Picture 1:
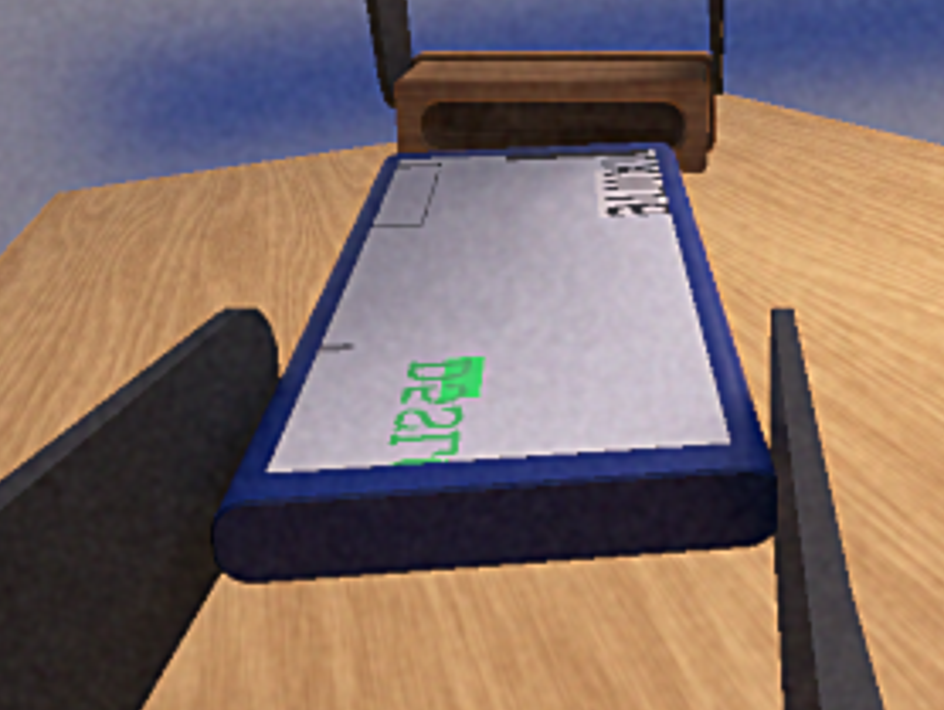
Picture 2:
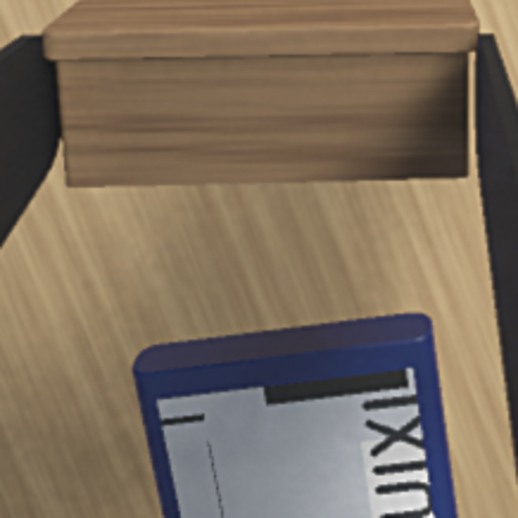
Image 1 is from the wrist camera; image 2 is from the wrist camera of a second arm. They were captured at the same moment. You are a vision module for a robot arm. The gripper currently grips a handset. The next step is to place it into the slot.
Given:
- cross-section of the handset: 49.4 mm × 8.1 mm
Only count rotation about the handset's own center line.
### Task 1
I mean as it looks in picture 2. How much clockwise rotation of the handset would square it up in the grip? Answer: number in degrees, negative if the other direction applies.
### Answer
-1
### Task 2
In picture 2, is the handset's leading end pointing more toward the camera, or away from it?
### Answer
toward
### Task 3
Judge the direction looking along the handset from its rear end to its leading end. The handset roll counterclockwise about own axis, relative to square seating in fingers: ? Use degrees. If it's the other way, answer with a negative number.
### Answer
1
